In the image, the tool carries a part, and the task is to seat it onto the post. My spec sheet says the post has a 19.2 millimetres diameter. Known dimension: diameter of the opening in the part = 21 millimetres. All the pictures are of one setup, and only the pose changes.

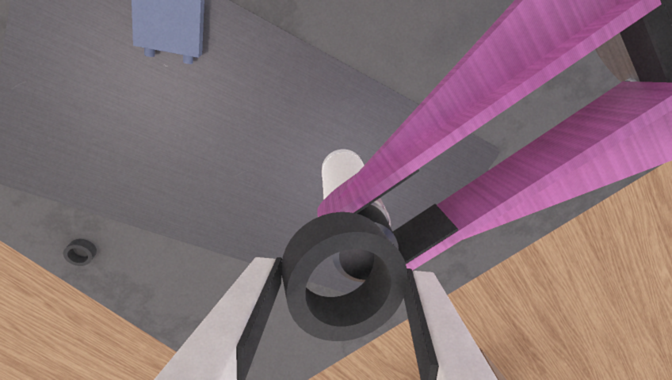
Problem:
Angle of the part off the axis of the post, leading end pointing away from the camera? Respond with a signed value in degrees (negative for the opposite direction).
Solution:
-2.9
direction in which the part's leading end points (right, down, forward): [-0.23, -0.31, 0.92]
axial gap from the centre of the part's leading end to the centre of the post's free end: 4.2 mm

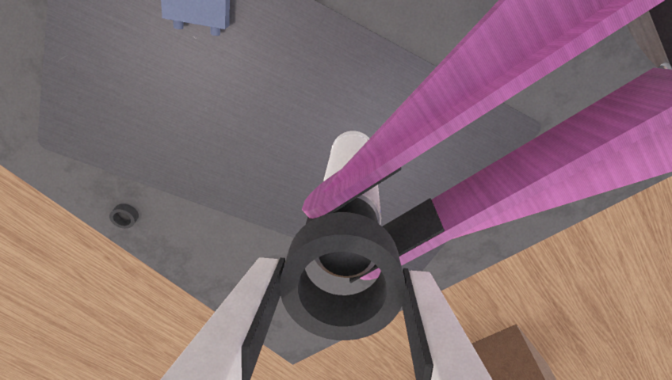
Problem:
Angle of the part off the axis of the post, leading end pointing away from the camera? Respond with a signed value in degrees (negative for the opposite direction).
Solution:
+2.5
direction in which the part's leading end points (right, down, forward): [0.03, -0.35, 0.94]
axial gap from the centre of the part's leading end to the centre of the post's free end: 3.6 mm

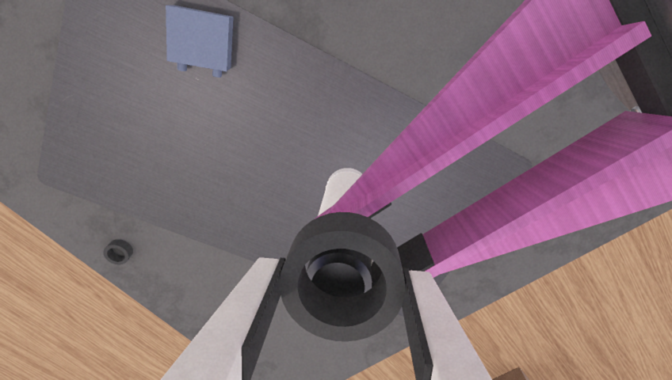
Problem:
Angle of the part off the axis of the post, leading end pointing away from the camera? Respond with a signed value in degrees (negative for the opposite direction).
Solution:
0.0
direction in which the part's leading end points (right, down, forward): [0.06, -0.29, 0.95]
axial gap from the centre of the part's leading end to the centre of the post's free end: 2.0 mm

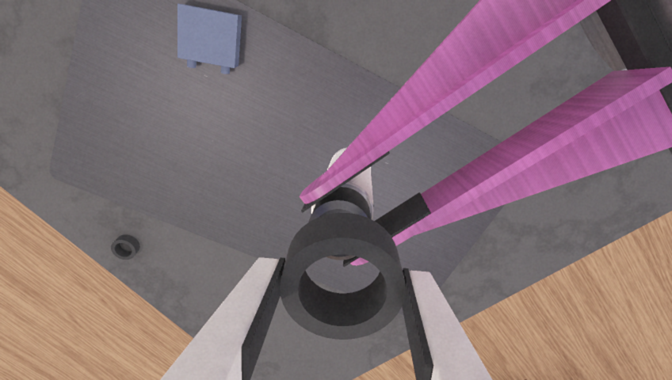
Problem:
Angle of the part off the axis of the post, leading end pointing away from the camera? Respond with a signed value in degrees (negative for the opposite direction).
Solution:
-7.7
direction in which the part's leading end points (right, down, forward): [0.02, -0.40, 0.92]
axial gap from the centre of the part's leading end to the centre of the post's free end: 11.5 mm

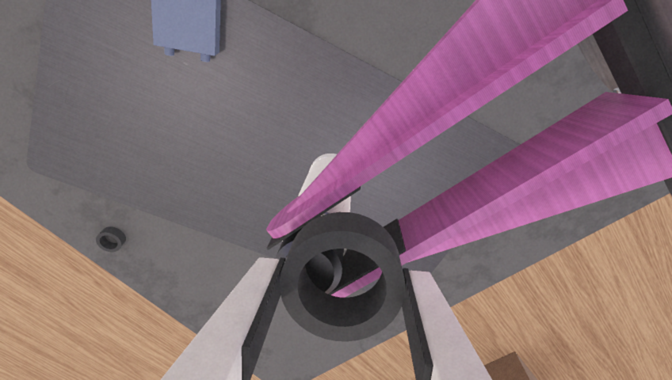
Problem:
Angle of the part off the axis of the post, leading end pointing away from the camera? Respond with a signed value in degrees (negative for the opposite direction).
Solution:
+1.9
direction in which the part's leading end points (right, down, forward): [0.06, -0.29, 0.95]
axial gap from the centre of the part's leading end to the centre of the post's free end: 0.6 mm

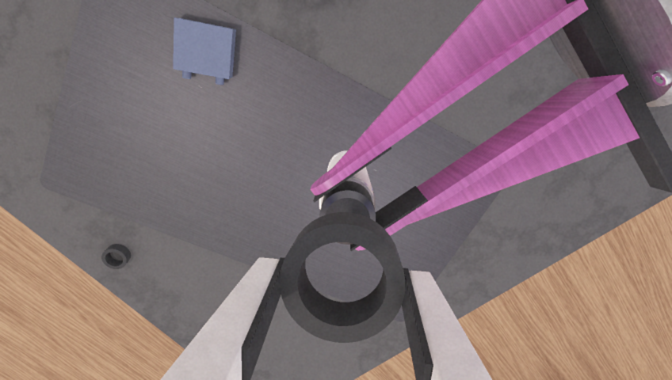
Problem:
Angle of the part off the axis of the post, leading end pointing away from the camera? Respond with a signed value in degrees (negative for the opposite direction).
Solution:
+4.0
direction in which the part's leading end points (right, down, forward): [0.06, -0.16, 0.98]
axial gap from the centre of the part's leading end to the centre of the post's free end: 25.6 mm
